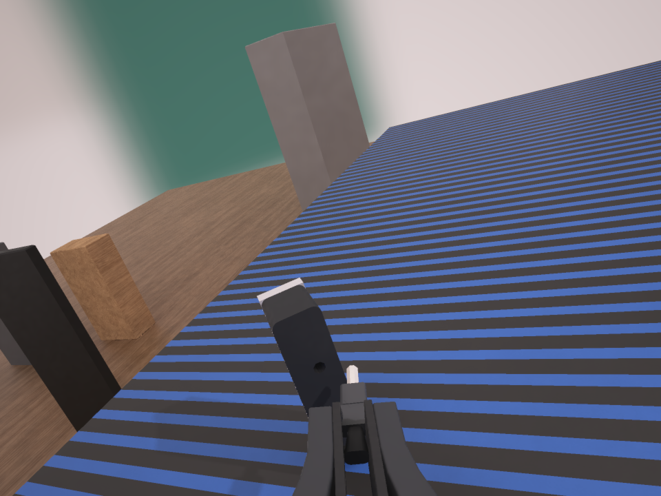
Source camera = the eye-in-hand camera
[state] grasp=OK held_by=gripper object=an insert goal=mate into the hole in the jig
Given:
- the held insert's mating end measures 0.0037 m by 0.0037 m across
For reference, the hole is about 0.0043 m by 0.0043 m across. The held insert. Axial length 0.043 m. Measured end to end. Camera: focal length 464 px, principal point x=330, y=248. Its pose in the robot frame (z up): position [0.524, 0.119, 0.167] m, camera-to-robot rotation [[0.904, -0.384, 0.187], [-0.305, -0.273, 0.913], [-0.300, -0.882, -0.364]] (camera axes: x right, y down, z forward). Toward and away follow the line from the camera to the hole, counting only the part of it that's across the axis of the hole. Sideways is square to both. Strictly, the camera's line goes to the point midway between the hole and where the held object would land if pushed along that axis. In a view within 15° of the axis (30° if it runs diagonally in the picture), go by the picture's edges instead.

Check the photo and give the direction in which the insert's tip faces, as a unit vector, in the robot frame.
[0.30, 0.95, -0.13]

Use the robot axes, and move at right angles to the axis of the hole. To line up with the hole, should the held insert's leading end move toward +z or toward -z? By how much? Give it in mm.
0.1 mm +z

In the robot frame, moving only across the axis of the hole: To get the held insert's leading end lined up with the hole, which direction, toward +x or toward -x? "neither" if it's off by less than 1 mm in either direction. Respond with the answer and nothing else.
-x

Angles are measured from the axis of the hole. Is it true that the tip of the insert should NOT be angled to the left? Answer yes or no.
no

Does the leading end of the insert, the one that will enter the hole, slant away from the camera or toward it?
away

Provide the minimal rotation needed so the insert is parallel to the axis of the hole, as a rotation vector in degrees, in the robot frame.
[7, 0, 17]

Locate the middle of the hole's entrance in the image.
x=319, y=367

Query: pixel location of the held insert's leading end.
x=352, y=369

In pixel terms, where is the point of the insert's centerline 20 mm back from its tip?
x=354, y=404

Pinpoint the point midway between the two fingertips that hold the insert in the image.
x=353, y=427

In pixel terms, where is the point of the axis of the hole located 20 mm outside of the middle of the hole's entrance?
x=337, y=399

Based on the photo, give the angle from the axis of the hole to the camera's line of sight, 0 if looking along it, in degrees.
35

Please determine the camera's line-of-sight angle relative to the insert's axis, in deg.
30

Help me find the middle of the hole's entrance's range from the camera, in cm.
17.0 cm

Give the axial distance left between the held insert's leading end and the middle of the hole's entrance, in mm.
9.1

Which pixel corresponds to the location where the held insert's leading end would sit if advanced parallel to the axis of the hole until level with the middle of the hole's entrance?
x=343, y=356

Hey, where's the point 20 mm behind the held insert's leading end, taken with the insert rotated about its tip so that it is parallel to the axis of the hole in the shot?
x=375, y=403
